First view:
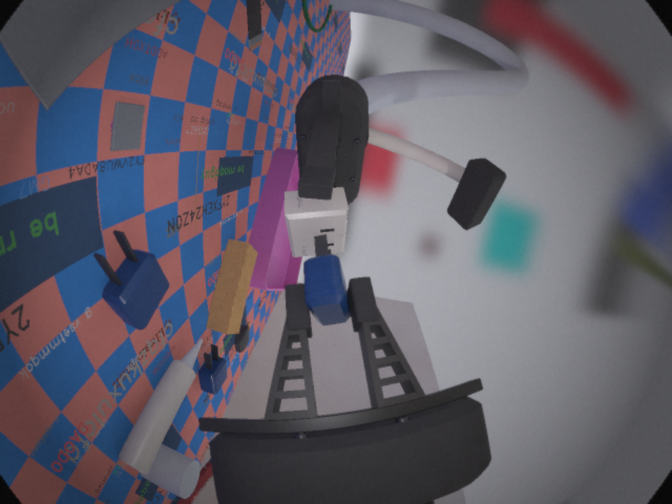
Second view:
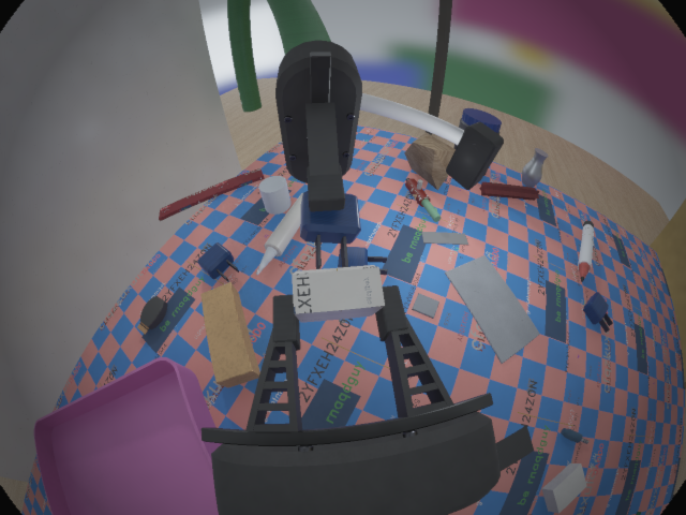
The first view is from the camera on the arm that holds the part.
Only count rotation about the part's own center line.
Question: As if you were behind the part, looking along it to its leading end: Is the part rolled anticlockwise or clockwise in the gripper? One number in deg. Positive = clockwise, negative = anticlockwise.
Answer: -11
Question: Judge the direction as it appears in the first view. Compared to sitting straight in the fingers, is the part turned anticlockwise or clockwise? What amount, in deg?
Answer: 11 degrees anticlockwise
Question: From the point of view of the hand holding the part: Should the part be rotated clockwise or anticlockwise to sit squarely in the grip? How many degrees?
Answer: 11 degrees clockwise
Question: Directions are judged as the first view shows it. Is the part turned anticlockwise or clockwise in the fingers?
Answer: anticlockwise
